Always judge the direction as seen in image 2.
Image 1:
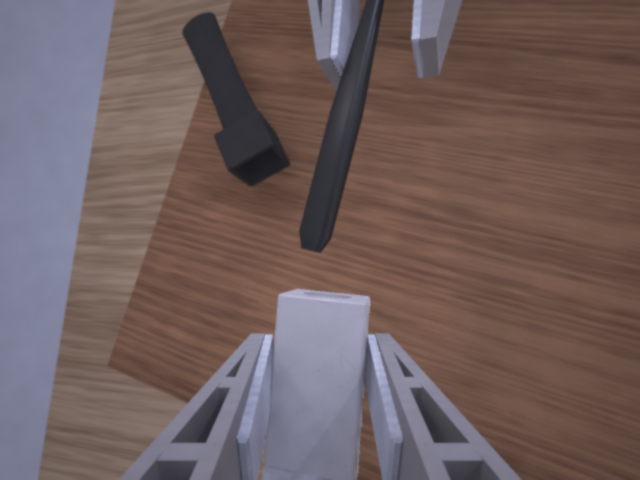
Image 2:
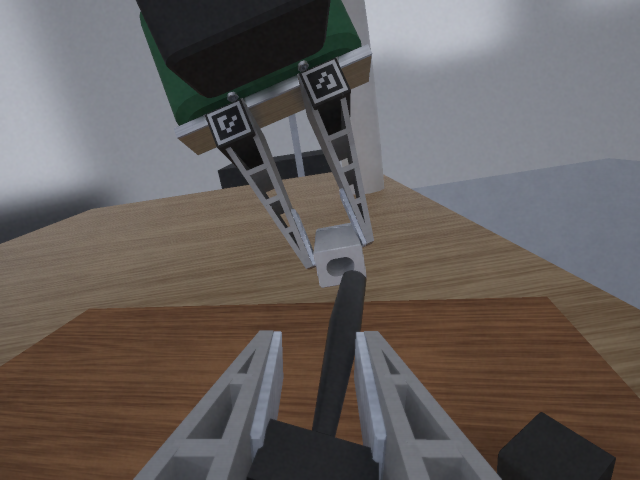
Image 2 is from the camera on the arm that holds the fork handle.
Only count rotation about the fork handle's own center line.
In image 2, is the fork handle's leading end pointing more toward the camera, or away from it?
away
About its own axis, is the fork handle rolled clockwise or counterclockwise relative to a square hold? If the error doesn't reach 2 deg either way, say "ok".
clockwise
